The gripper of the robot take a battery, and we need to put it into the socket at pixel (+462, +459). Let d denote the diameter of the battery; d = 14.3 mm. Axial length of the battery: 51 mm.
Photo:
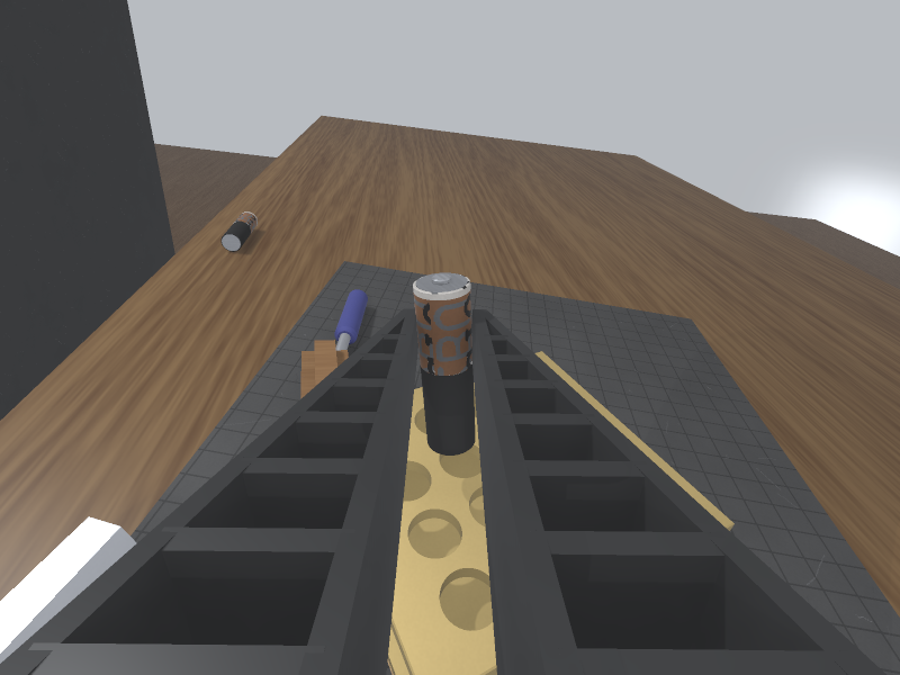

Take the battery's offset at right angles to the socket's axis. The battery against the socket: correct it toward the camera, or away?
away
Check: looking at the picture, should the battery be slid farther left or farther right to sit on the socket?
Farther right
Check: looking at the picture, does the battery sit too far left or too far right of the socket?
Too far left
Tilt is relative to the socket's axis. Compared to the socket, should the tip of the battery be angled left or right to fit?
Left.
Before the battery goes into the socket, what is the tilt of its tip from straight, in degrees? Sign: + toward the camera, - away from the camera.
+6.7°
